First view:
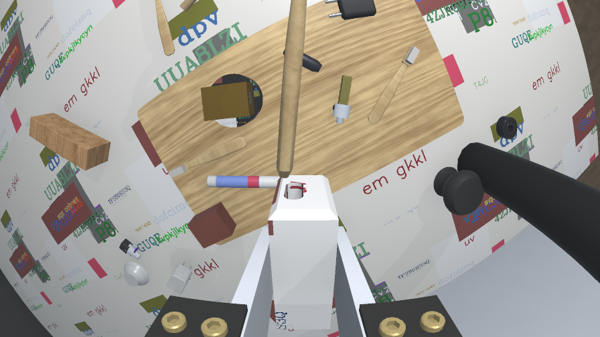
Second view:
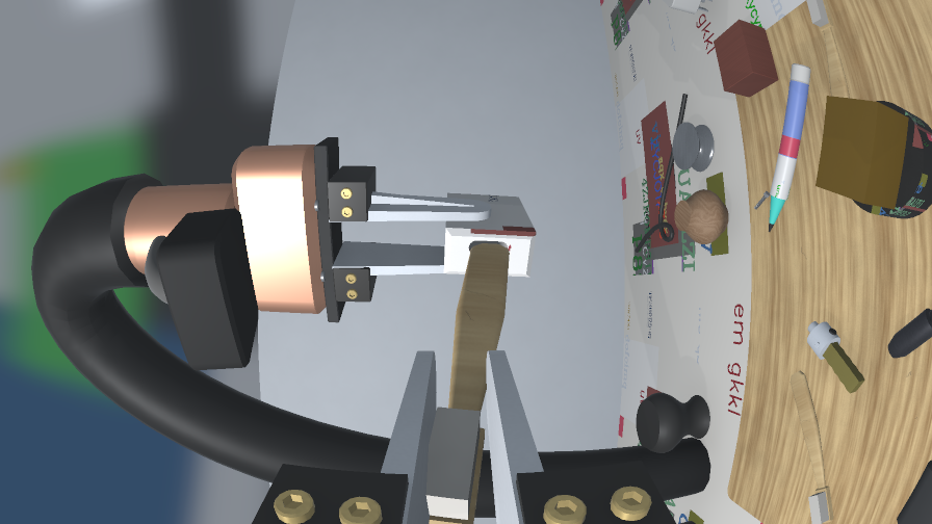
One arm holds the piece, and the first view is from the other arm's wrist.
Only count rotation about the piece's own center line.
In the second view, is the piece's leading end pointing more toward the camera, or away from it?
Away

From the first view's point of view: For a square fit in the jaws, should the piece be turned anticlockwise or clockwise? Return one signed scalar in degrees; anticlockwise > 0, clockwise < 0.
0
